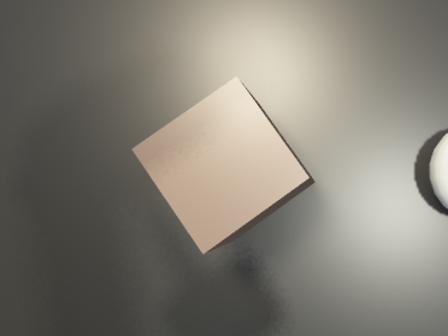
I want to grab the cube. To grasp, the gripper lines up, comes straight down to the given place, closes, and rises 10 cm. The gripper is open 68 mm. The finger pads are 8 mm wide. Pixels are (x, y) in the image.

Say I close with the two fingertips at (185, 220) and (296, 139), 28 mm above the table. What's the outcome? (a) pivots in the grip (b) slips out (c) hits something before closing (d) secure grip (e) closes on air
d
